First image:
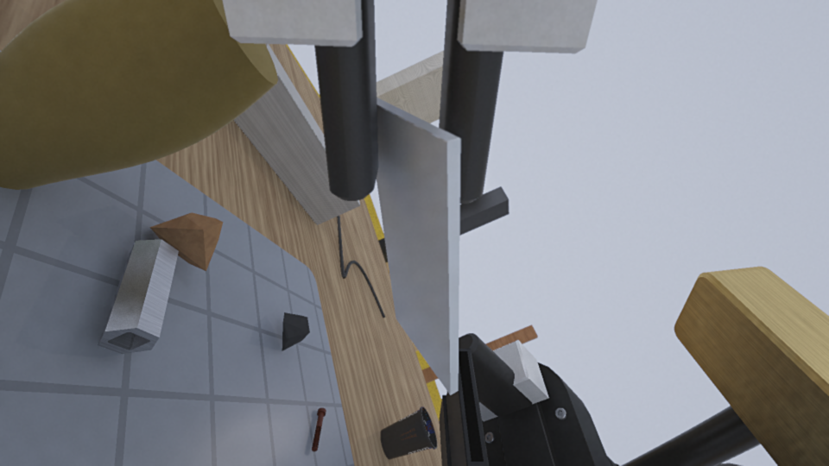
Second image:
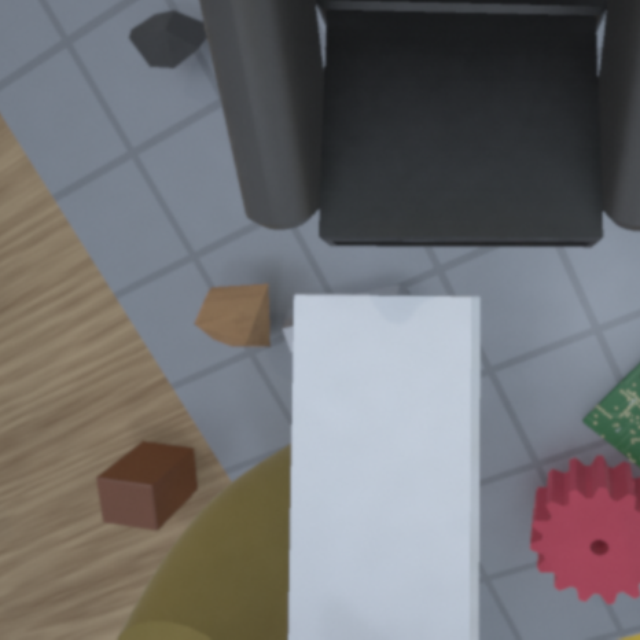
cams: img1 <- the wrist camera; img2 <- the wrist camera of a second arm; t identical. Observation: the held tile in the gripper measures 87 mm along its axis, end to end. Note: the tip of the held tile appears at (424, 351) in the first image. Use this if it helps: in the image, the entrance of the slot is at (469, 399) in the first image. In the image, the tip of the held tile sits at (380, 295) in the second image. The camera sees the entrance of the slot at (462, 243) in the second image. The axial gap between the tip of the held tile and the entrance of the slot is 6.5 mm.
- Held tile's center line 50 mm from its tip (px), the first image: (415, 243)
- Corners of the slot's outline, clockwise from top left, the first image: (457, 351), (467, 351), (483, 461), (471, 461)
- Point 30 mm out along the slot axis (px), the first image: (481, 345)
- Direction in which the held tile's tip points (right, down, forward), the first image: [0.07, 0.81, 0.58]
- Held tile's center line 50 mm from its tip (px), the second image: (377, 581)
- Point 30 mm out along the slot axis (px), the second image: (462, 445)
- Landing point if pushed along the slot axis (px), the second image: (381, 258)
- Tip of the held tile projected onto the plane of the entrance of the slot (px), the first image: (423, 362)
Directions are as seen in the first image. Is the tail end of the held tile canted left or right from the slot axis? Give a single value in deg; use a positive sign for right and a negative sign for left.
-5
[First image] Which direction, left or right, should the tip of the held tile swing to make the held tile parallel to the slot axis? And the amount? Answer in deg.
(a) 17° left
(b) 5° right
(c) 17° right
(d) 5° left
d
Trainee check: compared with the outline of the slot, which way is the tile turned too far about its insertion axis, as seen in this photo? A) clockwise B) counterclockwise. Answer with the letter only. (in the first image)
B
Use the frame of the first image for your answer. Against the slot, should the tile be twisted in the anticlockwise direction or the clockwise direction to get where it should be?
clockwise
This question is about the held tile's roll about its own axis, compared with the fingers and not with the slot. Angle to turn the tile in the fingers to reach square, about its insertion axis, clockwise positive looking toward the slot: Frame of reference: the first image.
+30°
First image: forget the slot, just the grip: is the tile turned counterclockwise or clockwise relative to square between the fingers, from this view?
counterclockwise
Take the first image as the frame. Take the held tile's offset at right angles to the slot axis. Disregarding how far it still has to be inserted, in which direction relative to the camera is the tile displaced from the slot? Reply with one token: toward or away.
away
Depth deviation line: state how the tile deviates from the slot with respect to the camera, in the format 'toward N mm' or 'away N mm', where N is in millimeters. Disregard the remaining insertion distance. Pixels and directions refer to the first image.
away 11.1 mm
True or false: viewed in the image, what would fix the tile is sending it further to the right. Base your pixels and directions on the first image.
True
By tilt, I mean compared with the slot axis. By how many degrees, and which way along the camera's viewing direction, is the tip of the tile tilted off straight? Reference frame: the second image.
5° toward the camera
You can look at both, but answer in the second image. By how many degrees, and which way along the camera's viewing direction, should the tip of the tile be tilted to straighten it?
5° away from the camera
